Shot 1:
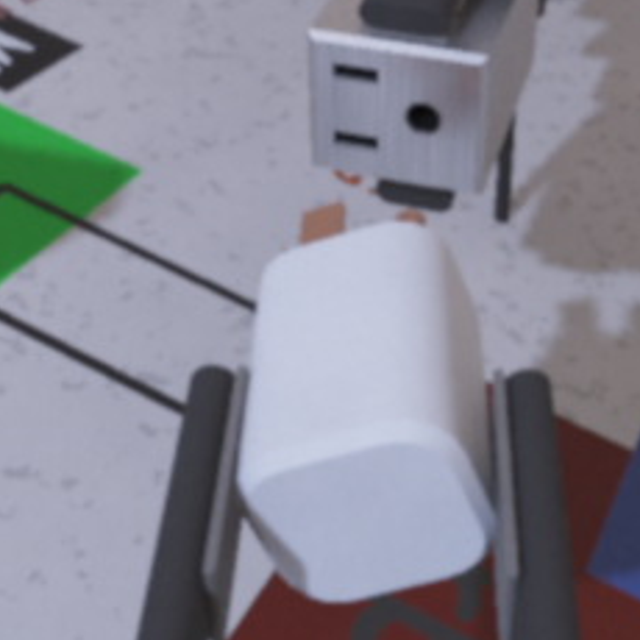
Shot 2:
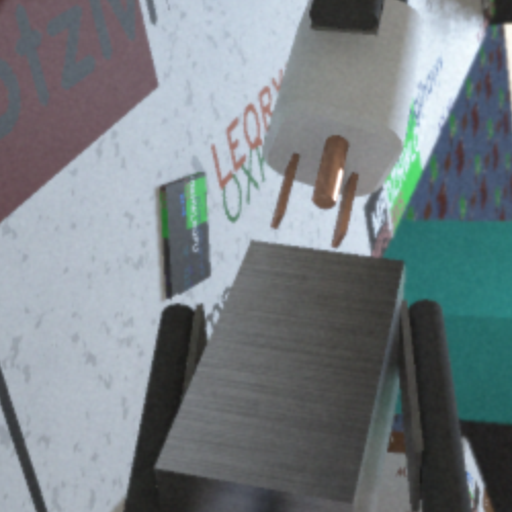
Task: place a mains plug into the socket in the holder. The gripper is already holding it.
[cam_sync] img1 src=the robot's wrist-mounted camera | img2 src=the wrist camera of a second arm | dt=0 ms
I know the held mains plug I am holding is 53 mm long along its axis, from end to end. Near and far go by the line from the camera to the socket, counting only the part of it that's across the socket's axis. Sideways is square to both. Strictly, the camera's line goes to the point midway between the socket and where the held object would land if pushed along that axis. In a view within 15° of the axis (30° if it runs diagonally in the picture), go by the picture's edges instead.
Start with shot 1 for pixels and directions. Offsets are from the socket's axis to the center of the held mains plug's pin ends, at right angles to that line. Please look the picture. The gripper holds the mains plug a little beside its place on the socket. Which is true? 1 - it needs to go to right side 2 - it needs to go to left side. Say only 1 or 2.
2
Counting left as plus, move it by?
6 mm
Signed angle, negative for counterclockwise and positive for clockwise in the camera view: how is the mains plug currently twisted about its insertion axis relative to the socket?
-20°
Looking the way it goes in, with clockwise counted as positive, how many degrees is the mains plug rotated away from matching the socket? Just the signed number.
-20
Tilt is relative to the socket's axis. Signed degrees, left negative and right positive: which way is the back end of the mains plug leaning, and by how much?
+16°
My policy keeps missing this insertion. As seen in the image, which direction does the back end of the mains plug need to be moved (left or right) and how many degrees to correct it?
Left, 16 degrees
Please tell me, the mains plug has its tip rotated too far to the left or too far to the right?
Too far to the left.
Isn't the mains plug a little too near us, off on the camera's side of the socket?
No
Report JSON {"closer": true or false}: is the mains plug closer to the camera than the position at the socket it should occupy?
{"closer": false}
